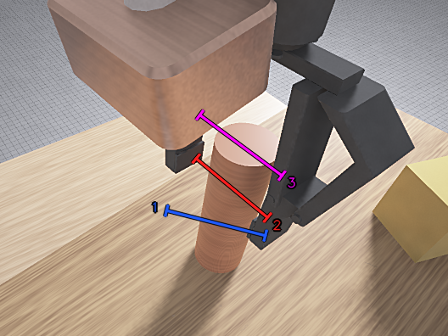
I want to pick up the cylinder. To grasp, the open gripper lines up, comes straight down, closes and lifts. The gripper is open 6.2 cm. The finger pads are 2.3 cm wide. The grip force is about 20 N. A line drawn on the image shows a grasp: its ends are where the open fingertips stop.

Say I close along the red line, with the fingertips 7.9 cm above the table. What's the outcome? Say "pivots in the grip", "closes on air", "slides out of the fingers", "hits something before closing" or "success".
success
